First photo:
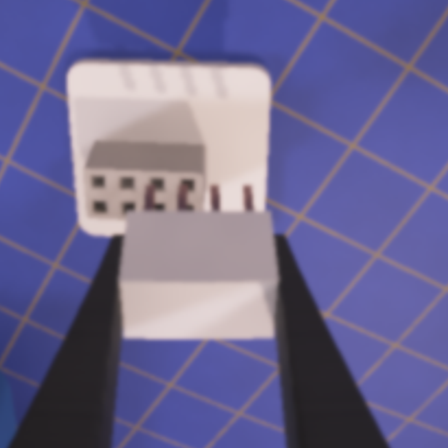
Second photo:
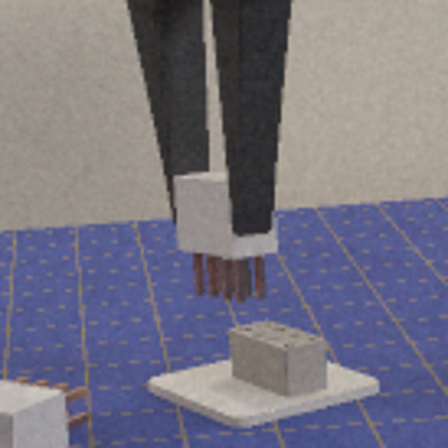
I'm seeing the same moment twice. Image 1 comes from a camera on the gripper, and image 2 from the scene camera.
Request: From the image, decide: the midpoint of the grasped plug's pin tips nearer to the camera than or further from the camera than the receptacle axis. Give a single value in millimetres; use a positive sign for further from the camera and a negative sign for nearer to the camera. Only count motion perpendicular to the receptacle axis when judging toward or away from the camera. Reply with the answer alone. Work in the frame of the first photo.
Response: -8.5

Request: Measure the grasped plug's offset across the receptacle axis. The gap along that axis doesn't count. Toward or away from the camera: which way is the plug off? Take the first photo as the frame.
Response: Toward the camera

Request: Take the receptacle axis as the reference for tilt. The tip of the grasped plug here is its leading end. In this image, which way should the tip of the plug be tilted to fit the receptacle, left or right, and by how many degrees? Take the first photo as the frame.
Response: Right, 5 degrees

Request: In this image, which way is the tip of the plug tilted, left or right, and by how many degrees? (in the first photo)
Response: Left, 5 degrees

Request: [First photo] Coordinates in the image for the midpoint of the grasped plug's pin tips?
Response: (198, 202)

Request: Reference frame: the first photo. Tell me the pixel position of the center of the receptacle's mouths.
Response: (143, 196)

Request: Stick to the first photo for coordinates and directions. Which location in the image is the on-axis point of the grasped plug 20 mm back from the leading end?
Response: (198, 253)

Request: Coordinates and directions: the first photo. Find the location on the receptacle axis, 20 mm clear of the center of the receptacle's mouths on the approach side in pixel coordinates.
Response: (132, 240)

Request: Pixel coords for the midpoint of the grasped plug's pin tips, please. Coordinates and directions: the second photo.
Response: (230, 296)

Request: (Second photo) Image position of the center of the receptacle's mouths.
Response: (275, 334)

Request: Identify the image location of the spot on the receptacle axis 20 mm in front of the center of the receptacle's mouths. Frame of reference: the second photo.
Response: (270, 272)

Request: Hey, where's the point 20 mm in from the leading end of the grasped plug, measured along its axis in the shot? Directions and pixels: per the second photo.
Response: (226, 235)

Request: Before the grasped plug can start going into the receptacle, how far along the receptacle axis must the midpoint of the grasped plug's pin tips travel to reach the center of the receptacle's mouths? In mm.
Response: 10.5 mm

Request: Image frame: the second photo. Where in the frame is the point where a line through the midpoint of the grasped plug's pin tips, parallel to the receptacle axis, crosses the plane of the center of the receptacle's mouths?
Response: (233, 328)

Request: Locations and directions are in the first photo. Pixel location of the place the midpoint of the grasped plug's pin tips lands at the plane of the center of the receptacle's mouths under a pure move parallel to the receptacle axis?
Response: (201, 180)

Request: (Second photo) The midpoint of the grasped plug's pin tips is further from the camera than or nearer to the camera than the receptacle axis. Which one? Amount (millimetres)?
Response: Further, 9.9 mm

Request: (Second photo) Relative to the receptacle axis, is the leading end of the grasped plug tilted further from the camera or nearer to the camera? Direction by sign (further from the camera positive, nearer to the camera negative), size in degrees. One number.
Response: -5

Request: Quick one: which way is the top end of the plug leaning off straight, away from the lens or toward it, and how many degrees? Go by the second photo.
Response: Away from the lens, 5°
